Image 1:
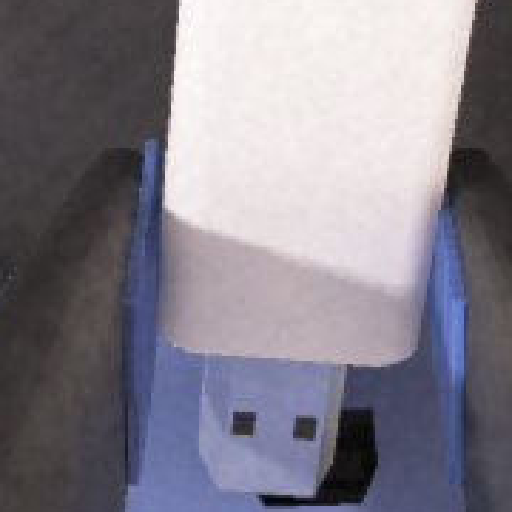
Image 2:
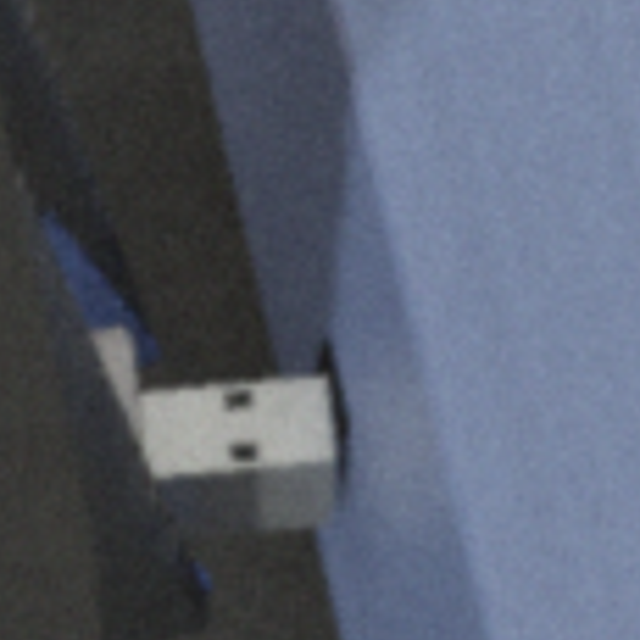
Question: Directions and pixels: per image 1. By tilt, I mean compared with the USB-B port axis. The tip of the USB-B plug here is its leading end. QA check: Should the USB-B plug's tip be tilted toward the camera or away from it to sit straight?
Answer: The tip should be tilted 4° away from the camera.
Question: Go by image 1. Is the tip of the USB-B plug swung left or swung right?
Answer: It's swung left.
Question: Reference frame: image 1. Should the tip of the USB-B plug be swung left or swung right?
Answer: It should be swung right.
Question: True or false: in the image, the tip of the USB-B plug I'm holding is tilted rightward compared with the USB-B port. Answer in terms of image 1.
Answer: False
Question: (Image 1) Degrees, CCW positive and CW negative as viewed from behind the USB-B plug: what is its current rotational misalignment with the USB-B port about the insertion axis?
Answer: -3°
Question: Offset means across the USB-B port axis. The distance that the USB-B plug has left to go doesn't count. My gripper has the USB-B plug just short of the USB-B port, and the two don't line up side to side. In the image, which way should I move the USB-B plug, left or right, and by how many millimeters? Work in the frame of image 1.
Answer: Right, 2.7 mm
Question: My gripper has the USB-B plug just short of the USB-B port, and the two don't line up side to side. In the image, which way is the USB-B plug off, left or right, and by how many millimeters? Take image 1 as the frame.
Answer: Left, 2.7 mm
